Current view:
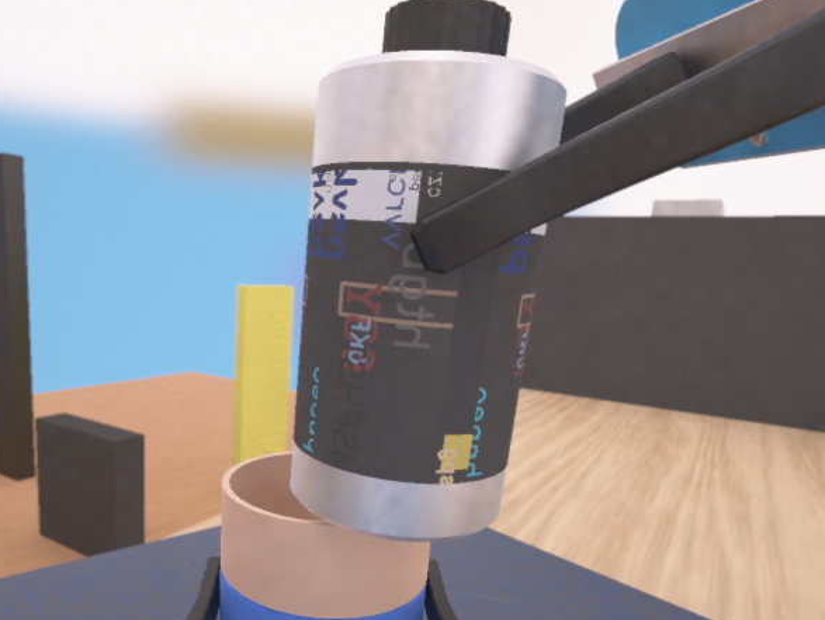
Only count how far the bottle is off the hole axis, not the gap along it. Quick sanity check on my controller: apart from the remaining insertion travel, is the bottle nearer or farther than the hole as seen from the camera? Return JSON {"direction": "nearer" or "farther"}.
{"direction": "nearer"}
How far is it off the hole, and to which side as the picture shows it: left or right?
16.2 mm to the right
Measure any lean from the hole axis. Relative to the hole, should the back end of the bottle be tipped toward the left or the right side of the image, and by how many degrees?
Toward the left side, 2 degrees
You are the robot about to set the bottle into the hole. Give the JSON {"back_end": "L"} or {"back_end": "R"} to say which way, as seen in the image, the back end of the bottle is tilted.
{"back_end": "R"}
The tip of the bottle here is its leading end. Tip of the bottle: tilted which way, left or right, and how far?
2° to the left
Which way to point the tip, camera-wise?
Toward the camera.
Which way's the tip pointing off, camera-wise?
Away from the camera.
